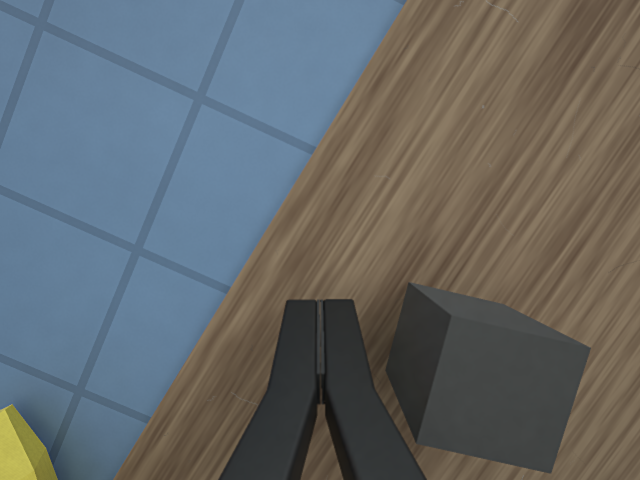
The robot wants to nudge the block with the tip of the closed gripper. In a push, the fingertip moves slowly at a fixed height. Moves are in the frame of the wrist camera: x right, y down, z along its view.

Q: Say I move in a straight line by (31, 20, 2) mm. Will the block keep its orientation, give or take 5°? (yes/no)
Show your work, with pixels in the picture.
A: The push goes from (320, 314) to (415, 373).
In the picture, it goes mostly right.
The center of mass is at (467, 361). Projected to the push's height, it's at (452, 345).
The push's line passes below the center of mass.
Pushing right, below the center of mass, turns it counterclockwise.
Answer: no

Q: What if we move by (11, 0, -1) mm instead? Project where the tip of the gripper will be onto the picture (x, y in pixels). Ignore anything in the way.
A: (355, 315)
